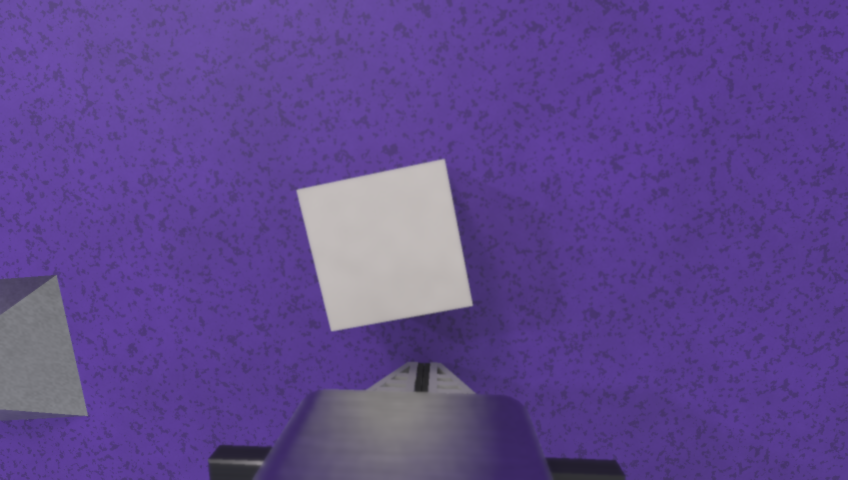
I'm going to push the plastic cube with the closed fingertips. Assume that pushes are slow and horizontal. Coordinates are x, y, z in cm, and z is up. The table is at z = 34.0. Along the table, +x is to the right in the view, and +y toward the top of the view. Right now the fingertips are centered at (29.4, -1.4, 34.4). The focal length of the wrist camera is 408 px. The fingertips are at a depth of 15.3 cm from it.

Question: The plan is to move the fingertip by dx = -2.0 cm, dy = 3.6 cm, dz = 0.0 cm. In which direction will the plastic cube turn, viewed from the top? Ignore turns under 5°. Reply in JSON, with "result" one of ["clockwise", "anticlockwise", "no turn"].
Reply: {"result": "clockwise"}

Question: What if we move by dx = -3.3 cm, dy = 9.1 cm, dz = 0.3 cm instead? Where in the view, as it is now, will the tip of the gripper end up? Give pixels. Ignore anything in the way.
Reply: (326, 121)

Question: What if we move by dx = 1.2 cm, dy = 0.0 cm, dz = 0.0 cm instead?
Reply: (456, 373)
